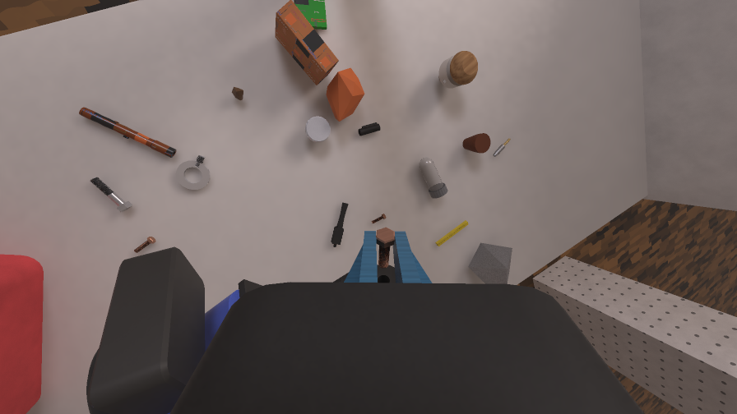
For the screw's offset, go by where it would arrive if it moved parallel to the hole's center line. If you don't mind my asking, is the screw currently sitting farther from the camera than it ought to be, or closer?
farther
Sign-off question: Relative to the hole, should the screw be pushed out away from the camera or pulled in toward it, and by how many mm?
In toward the camera, 5.0 mm
